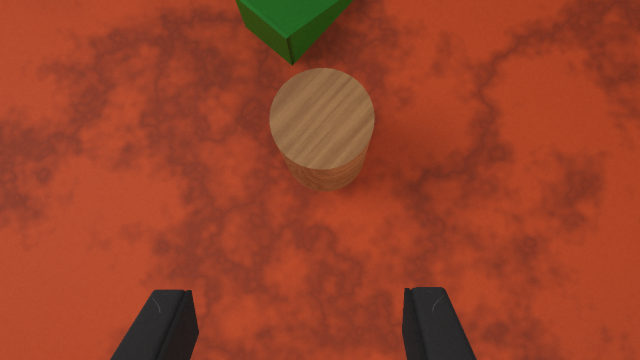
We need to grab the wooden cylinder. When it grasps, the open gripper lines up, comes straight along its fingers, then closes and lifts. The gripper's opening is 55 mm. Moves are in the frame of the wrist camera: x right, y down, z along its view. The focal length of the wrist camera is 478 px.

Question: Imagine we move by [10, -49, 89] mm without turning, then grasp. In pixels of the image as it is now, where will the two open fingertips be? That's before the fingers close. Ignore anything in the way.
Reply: [269, 149] and [390, 146]

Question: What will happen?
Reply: It's held firmly, and lifts cleanly.
